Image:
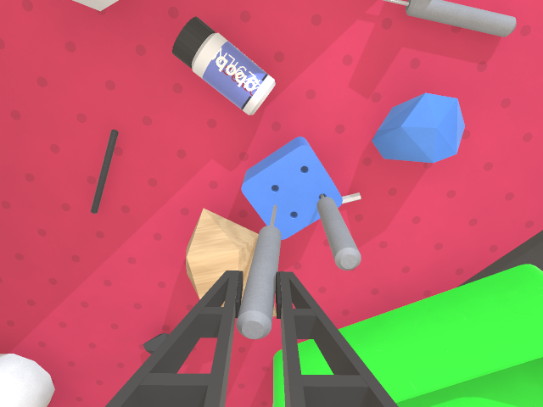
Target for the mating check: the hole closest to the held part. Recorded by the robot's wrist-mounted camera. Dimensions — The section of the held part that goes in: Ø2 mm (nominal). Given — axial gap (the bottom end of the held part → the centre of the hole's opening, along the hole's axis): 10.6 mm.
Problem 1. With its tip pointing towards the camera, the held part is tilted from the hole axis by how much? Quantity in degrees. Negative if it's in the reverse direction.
0

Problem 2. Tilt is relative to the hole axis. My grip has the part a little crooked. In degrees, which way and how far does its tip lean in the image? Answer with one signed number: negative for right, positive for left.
-4°

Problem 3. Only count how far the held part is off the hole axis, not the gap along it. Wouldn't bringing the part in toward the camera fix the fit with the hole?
Yes

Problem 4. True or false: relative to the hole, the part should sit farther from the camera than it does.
False

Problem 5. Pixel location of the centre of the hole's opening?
(275, 188)

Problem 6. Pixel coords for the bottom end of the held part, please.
(275, 204)

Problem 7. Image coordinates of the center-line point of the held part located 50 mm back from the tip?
(268, 245)

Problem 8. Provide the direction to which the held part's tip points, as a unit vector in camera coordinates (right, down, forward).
[0.06, -0.35, 0.94]

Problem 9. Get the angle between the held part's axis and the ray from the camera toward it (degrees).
22 deg

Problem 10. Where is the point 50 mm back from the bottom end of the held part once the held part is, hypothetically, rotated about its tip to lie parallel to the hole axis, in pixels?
(276, 245)

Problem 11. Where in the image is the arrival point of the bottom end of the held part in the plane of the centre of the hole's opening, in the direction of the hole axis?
(275, 198)
